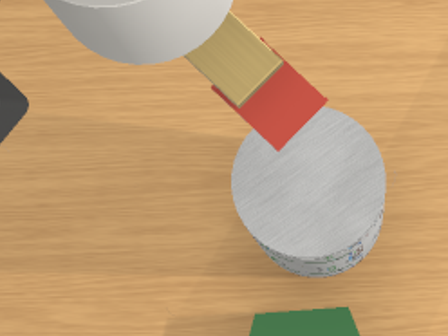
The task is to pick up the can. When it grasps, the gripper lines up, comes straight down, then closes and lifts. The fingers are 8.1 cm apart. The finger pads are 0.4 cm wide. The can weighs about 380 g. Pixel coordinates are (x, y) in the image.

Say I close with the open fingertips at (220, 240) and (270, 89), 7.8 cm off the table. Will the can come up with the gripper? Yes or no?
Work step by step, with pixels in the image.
Way in: clear.
The fingers overlap it by 3.2 cm from their tips.
They meet a corner or a slope.
That's too steep for friction to hold.
Answer: No
